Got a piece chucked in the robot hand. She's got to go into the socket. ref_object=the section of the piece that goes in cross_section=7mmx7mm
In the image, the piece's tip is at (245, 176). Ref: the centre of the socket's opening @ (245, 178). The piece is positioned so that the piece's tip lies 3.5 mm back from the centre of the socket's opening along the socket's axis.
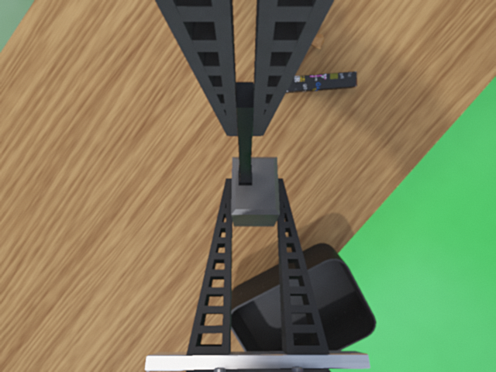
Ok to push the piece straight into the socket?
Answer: Yes. It's lined up and straight, so push it straight in.
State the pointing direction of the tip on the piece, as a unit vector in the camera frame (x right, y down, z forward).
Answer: [-0.01, 0.33, 0.94]
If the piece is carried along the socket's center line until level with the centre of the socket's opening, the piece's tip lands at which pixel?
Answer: (245, 178)
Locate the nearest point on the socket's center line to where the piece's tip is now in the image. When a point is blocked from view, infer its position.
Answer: (245, 176)
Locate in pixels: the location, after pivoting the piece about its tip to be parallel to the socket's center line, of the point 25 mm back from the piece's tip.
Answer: (245, 157)
